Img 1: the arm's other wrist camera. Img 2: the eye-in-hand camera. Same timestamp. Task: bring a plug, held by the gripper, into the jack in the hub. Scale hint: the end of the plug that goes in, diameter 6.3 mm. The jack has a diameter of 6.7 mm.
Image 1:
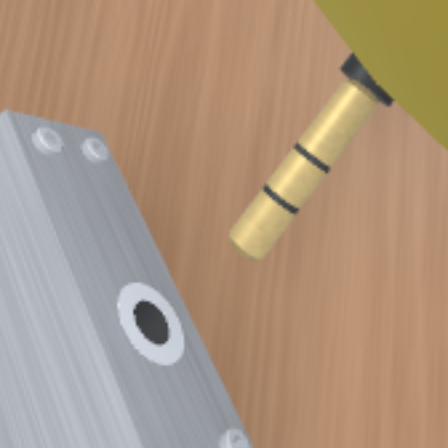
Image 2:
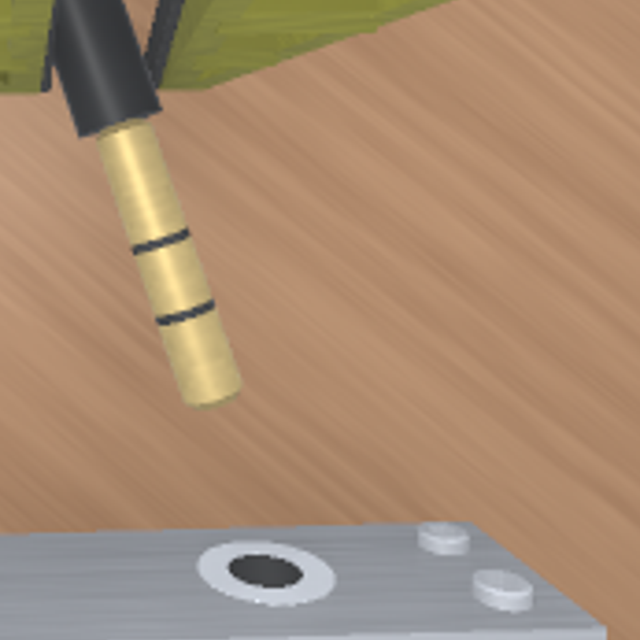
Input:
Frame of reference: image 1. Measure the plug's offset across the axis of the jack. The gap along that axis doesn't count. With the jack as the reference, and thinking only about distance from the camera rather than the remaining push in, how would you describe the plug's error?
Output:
Further from the camera than the target

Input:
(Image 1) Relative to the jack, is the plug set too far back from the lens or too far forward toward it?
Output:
Too far back from the lens, 7.7 mm.

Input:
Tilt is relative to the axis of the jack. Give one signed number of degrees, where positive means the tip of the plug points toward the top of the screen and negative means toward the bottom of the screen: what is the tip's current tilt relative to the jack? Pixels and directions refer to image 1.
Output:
-14

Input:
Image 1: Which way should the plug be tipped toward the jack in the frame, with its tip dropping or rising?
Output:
rising

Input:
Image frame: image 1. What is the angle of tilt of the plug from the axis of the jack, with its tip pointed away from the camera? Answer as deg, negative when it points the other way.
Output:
-10

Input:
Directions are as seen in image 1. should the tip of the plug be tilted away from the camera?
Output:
yes

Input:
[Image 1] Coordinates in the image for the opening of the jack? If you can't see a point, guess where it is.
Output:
(151, 322)

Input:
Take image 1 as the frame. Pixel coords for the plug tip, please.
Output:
(241, 251)

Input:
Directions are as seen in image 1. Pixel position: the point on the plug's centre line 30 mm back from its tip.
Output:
(364, 87)

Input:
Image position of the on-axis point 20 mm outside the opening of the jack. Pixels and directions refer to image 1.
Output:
(261, 234)

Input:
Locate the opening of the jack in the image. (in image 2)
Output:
(264, 570)

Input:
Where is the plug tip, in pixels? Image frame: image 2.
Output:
(216, 402)

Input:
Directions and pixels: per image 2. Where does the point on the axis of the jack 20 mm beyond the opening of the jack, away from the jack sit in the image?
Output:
(254, 348)

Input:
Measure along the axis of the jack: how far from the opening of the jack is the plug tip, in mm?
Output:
13.1 mm

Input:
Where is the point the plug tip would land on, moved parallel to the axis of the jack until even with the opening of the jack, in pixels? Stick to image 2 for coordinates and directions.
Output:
(221, 537)

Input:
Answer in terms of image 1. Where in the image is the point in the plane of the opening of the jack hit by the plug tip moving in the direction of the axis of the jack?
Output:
(176, 304)

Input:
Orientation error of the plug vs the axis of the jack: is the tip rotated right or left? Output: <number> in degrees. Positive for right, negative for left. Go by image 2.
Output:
17

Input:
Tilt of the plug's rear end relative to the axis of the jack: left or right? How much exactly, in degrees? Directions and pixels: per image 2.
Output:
left, 17°

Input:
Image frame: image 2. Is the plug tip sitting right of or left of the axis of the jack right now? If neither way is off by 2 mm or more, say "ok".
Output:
left
